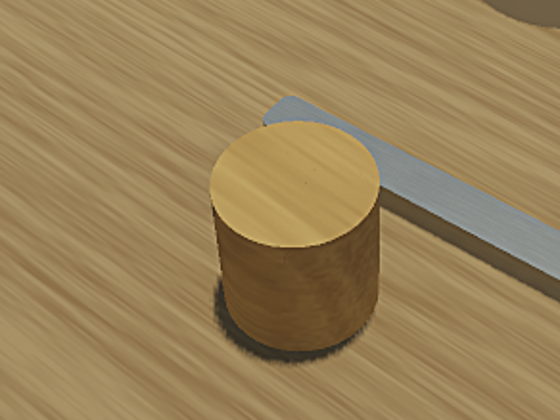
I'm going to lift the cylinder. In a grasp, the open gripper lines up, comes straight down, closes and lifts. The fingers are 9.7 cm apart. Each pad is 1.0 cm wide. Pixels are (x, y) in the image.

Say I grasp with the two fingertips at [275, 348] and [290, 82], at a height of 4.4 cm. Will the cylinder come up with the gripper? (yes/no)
yes
